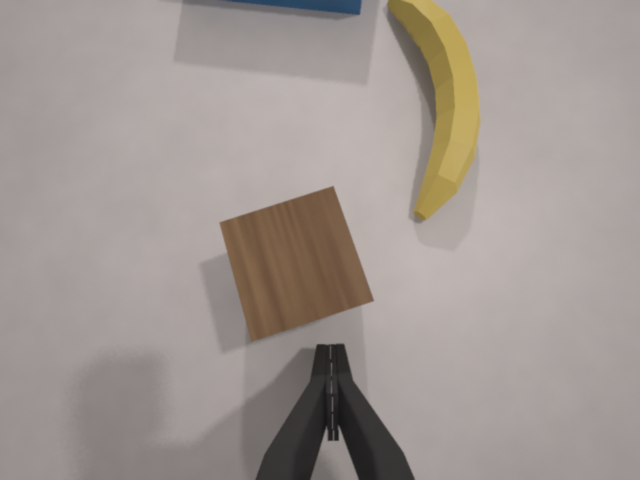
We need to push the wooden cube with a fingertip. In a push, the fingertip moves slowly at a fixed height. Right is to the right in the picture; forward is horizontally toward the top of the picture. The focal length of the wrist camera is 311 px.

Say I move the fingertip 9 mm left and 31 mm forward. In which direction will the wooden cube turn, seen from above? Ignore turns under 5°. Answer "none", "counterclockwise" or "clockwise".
none

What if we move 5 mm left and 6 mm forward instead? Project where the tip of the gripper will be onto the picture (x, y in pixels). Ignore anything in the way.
(321, 352)

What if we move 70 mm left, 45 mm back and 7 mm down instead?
(199, 451)
